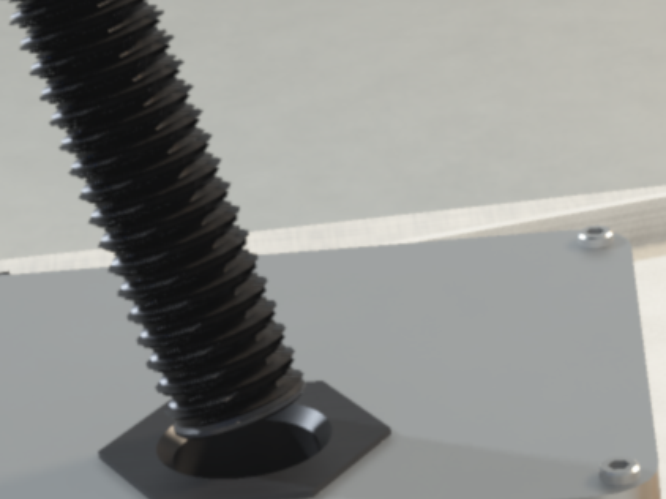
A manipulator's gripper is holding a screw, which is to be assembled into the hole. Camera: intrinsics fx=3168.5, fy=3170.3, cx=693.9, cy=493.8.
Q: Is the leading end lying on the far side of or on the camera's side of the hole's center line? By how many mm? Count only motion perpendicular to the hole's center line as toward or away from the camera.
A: 0 mm
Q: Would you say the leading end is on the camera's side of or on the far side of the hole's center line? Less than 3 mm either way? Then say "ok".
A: ok
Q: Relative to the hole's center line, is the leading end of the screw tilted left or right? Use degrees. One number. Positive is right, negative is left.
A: 13
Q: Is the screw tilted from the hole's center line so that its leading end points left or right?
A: right
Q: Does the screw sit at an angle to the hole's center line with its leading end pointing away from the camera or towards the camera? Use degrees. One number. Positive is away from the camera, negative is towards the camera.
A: -11
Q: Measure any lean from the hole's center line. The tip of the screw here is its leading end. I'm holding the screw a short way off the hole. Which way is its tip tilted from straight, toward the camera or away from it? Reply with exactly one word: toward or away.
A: toward
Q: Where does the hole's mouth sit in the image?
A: (244,439)
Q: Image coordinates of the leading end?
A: (241,412)
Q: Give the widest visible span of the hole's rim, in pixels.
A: 148
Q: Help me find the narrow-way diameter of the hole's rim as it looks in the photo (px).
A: 63
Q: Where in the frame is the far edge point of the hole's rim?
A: (240,409)
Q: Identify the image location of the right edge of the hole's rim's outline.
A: (317,429)
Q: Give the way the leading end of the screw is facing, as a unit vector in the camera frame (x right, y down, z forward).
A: [0.31, 0.90, 0.31]
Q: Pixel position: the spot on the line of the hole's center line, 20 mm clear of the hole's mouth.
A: (226,308)
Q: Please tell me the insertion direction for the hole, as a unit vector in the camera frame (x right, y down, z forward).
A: [0.06, 0.89, 0.45]
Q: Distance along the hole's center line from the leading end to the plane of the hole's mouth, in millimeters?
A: 4 mm
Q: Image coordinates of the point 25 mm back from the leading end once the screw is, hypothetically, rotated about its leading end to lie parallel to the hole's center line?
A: (219,245)
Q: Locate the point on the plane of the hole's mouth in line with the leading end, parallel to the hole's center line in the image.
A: (245,439)
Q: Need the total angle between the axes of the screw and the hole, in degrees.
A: 17
